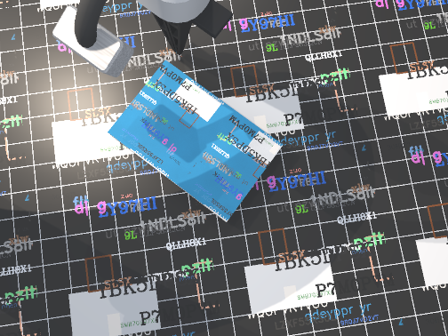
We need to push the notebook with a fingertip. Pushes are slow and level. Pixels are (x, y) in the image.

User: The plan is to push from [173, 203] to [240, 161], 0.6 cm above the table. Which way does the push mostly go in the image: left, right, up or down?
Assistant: right

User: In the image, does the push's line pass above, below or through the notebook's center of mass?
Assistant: Below it

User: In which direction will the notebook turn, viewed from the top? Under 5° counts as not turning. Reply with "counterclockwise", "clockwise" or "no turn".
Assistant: counterclockwise
